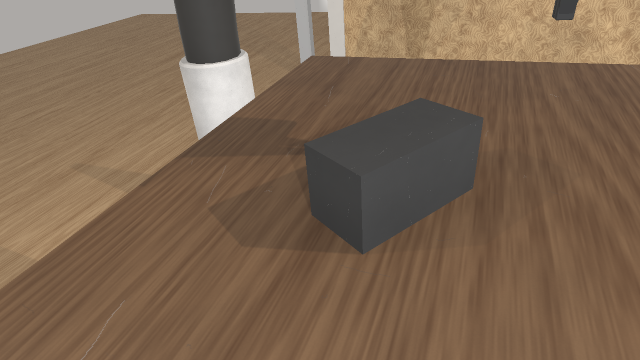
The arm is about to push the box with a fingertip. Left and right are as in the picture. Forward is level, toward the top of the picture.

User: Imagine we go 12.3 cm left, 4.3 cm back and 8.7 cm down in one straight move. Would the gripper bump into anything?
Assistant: Yes
